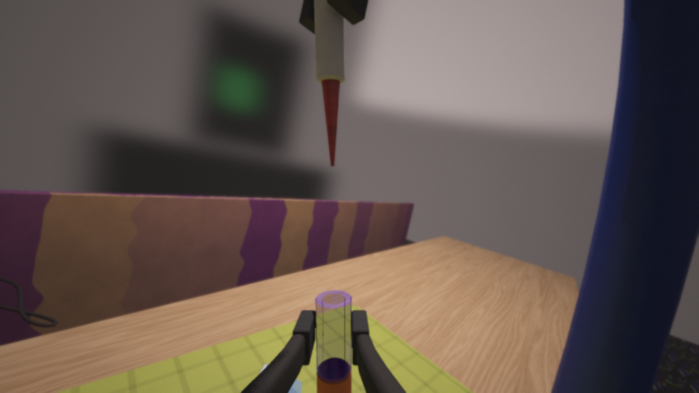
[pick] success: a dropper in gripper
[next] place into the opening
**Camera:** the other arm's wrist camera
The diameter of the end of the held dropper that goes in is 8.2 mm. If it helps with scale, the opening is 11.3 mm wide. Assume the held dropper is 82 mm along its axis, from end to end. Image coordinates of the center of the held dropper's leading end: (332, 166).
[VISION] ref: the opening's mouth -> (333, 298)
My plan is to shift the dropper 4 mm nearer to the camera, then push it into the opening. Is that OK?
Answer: Not yet. That move goes the wrong way. Swing the dropper's rear end 2° further from the camera, pivoting on its tip. Move the dropper 4 mm further from the camera. Then guide it straight in.
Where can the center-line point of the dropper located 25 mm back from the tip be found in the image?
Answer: (331, 109)
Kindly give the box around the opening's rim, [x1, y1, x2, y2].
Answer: [322, 293, 344, 304]
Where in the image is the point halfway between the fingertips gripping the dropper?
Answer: (330, 21)
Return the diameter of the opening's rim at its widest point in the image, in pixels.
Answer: 23
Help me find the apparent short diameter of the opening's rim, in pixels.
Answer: 11
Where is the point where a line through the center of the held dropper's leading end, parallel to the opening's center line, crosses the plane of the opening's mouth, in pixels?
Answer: (333, 302)
